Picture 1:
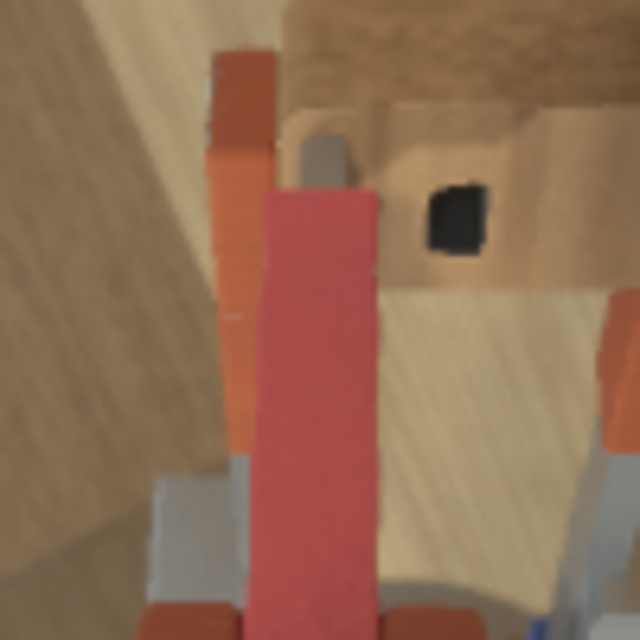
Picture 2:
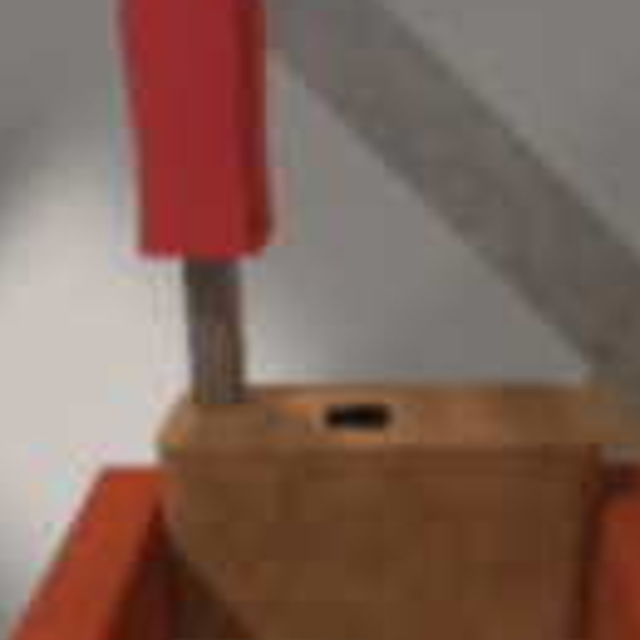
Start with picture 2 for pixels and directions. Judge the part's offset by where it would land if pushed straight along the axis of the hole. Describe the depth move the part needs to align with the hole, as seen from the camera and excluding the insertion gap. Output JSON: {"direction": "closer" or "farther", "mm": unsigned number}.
{"direction": "closer", "mm": 6.2}
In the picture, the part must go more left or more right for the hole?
More right
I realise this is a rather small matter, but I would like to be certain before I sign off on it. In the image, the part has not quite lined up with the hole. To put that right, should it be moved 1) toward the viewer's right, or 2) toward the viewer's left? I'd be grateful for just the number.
1
